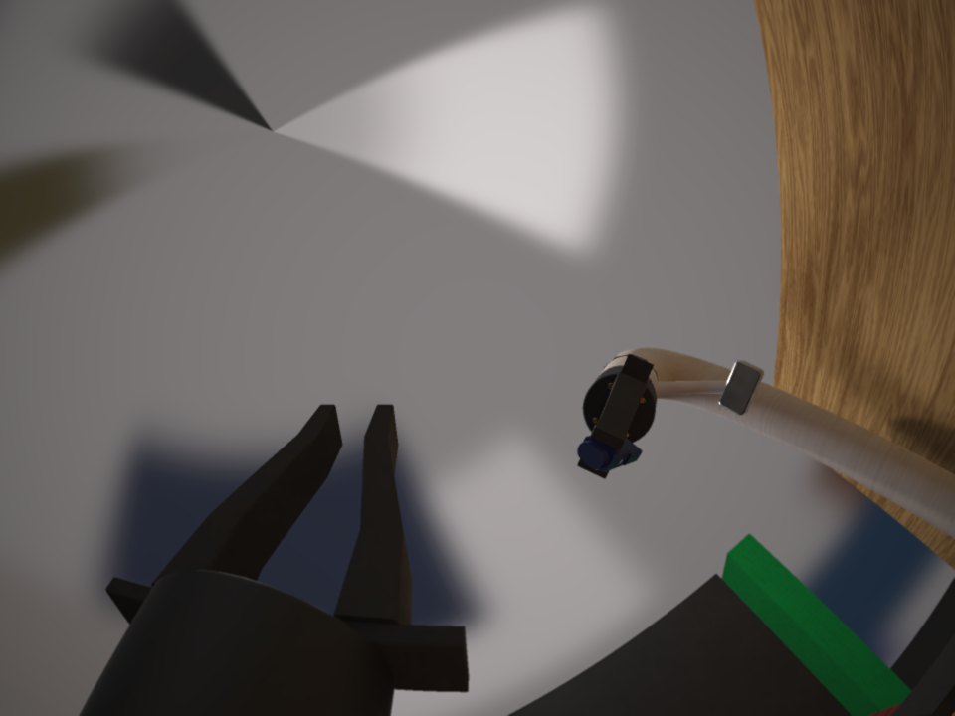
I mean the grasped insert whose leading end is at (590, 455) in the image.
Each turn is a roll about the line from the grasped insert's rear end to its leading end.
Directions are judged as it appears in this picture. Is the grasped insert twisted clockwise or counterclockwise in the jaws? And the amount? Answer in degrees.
6 degrees clockwise

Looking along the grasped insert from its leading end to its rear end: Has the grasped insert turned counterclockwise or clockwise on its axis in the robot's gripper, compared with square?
Clockwise
